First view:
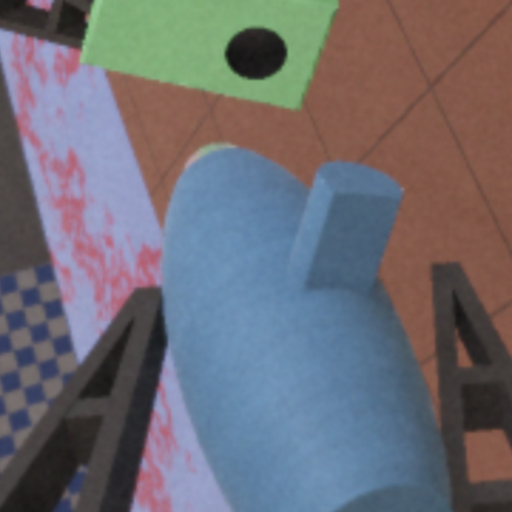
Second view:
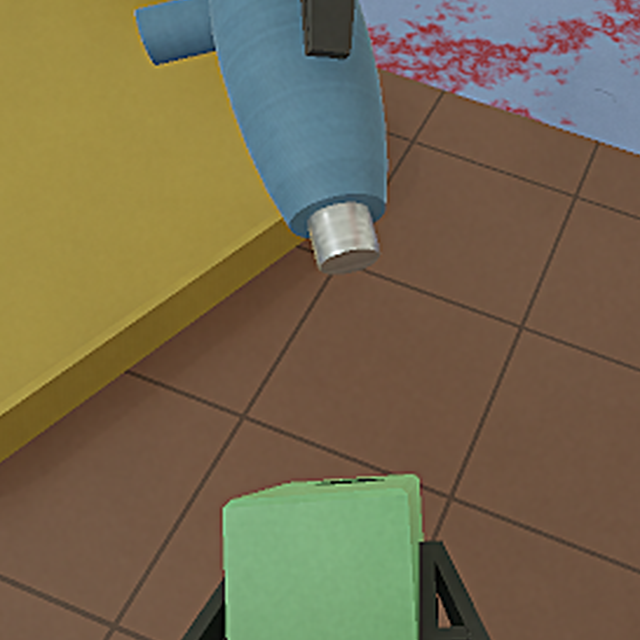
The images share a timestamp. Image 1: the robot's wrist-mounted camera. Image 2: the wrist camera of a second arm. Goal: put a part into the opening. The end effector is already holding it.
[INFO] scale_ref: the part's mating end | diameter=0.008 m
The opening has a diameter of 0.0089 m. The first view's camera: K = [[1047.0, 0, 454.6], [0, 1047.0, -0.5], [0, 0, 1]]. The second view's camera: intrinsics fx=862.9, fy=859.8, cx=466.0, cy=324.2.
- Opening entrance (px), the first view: (256, 53)
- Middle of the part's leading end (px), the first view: (216, 171)
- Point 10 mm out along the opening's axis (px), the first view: (258, 91)
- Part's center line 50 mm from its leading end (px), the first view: (335, 458)
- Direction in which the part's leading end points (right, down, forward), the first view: [-0.39, -0.32, 0.87]
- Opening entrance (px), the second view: (350, 481)
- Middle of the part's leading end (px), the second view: (349, 262)
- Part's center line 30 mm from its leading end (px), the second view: (297, 59)
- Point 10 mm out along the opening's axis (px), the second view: (346, 402)
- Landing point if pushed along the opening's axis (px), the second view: (361, 482)
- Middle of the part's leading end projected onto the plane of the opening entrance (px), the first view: (217, 56)
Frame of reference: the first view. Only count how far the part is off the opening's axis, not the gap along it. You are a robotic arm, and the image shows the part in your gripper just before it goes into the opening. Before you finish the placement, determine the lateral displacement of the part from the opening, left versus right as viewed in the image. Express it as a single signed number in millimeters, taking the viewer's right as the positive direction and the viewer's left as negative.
-5.5 mm
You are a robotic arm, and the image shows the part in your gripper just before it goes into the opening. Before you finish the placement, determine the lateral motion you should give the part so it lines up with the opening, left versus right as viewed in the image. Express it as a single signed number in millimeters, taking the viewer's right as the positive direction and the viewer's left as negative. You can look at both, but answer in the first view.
+5.5 mm
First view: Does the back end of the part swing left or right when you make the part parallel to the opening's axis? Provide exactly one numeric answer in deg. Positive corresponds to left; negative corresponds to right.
11
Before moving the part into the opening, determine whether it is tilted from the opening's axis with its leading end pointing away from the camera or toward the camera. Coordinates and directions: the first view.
Away
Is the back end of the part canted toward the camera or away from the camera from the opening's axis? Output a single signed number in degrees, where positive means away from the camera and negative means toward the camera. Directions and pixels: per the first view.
-9
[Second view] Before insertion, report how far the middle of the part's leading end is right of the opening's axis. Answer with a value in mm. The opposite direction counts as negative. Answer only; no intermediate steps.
1.3
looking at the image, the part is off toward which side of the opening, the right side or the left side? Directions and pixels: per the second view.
the right side
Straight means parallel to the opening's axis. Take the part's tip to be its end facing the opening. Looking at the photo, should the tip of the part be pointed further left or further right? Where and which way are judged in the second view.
It should be pointed further left.
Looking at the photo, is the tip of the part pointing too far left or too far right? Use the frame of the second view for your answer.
It's pointing too far right.
